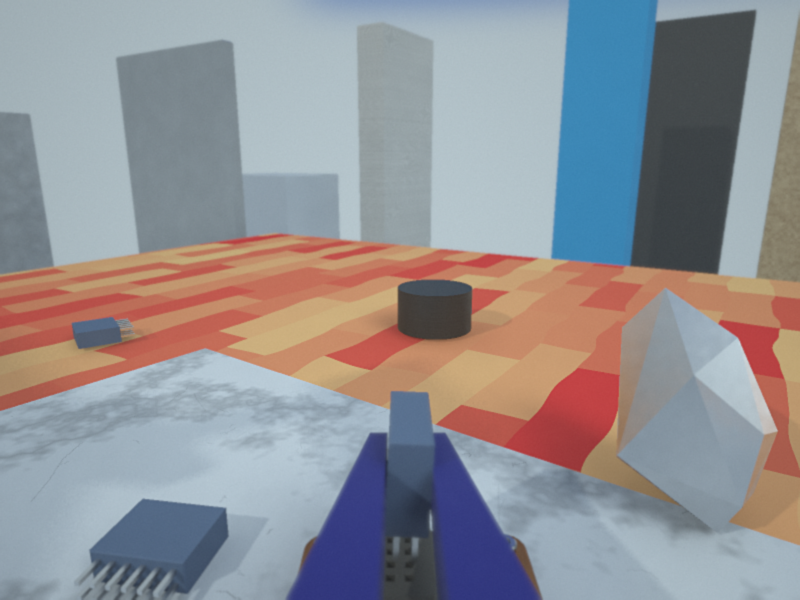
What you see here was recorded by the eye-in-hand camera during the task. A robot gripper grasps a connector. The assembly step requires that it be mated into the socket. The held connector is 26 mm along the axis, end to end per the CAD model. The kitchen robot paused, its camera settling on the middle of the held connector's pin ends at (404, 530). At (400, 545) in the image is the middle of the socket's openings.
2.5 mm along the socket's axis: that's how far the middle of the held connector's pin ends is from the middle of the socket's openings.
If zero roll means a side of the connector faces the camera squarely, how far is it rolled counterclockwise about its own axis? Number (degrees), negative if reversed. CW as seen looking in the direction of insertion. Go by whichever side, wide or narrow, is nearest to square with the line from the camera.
2
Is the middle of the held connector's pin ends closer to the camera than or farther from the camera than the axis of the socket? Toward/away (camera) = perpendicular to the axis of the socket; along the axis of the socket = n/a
farther
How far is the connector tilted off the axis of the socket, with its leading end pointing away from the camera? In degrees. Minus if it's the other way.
0
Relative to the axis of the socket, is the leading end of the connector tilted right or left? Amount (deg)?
left, 3 degrees
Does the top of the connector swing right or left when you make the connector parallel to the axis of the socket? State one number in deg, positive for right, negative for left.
-3
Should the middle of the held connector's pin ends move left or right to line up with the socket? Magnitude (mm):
left, 1 mm
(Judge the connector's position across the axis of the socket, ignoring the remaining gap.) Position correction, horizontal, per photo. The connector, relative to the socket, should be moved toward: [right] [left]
Left
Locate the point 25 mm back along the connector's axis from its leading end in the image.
(410, 418)
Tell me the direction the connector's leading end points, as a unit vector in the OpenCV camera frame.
[-0.05, 0.97, 0.25]
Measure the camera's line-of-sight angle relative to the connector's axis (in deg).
53 degrees
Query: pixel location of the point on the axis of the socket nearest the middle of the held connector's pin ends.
(400, 534)
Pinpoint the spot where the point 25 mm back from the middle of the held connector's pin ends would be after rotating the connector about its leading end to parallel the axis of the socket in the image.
(404, 417)
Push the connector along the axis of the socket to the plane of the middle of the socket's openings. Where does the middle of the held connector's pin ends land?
(404, 540)
